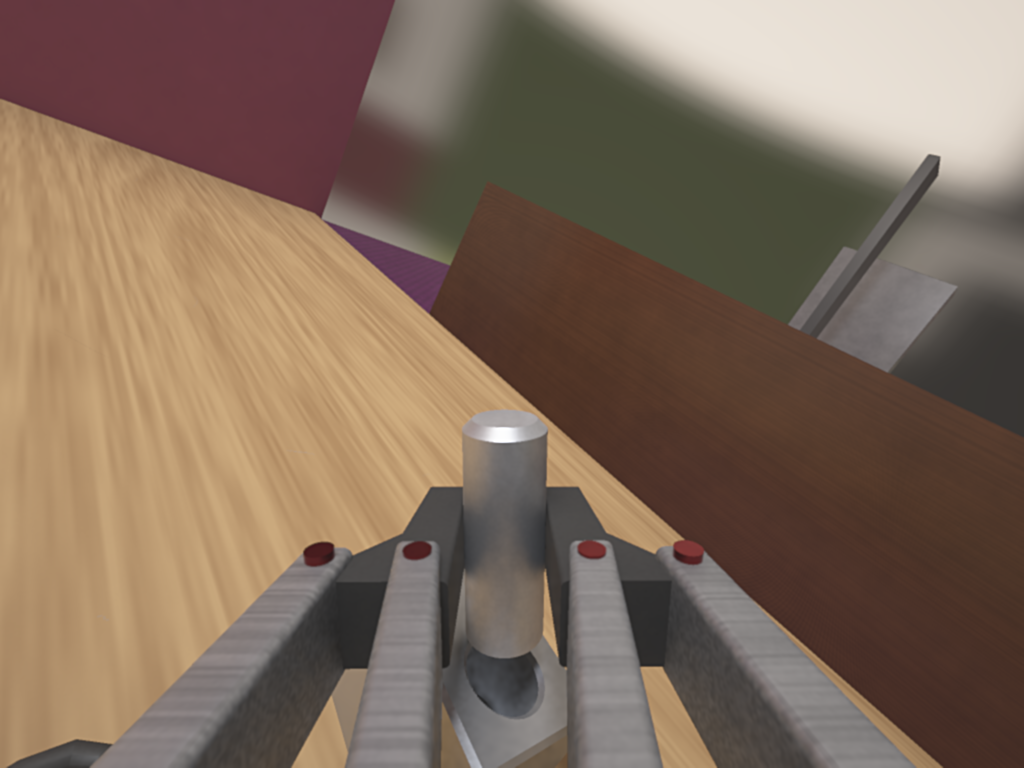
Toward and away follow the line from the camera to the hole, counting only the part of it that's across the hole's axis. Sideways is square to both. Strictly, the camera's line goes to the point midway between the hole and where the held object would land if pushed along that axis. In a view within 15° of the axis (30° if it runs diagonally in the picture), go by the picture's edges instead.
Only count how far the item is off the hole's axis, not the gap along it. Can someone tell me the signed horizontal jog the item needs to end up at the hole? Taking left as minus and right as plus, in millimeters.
+4.2 mm
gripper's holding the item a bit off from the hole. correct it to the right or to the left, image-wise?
to the right
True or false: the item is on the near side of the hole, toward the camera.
False
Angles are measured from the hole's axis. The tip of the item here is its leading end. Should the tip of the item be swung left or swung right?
It should be swung left.
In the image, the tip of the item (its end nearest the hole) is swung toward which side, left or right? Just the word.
right
